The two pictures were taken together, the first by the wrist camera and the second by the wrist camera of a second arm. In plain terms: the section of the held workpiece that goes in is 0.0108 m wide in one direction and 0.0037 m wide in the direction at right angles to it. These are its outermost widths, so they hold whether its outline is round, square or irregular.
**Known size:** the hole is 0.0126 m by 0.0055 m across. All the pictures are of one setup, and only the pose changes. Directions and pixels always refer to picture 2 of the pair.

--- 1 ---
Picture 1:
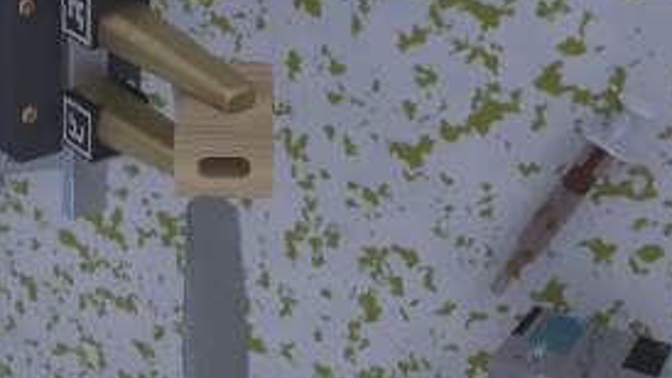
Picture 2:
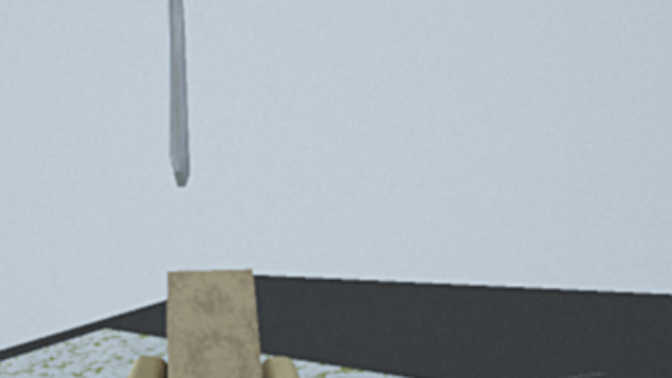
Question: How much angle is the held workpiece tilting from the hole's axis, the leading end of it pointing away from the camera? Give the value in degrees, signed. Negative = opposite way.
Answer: -1

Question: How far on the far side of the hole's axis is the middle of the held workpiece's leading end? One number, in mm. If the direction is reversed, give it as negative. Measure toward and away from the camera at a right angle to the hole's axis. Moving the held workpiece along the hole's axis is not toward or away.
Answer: -2.6

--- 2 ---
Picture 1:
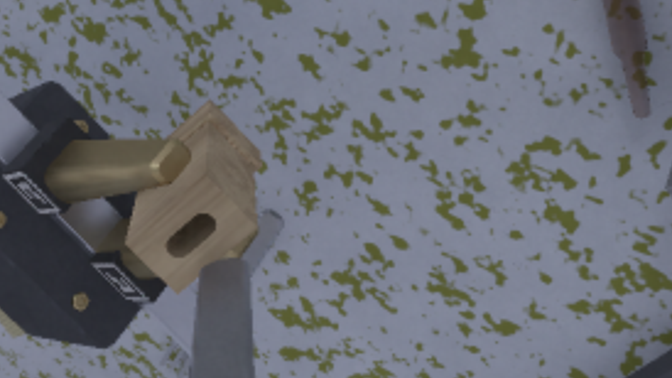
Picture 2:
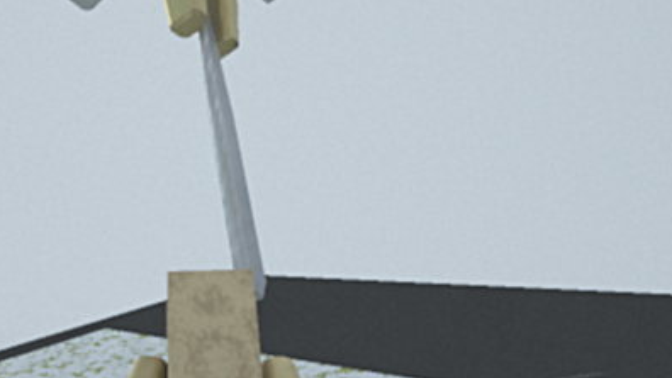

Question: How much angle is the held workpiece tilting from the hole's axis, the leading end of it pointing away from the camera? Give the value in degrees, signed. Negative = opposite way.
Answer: -3

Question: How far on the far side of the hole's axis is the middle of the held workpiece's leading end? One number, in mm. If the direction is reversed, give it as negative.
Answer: +1.8

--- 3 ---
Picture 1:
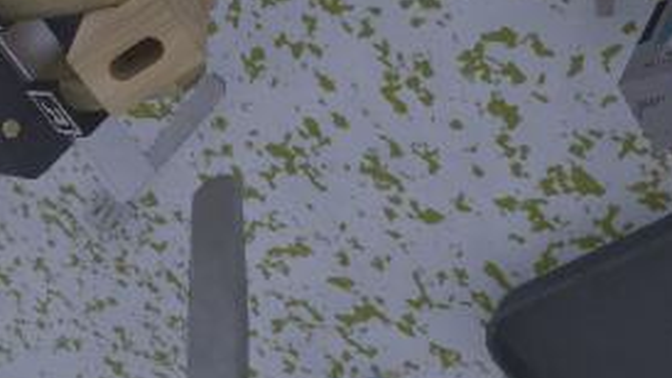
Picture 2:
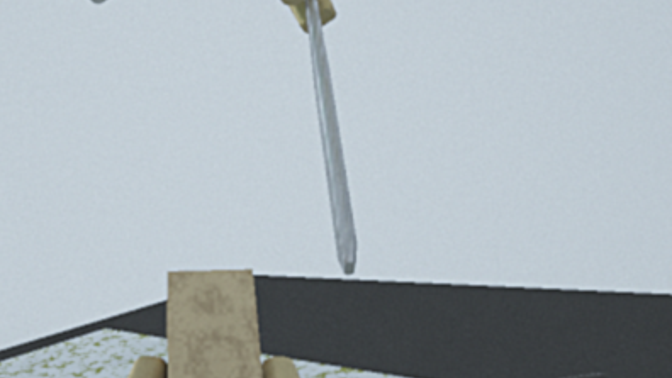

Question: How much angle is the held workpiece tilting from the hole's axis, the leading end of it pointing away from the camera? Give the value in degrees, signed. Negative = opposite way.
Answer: +1

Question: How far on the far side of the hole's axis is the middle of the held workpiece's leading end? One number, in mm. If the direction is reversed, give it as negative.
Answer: +4.4
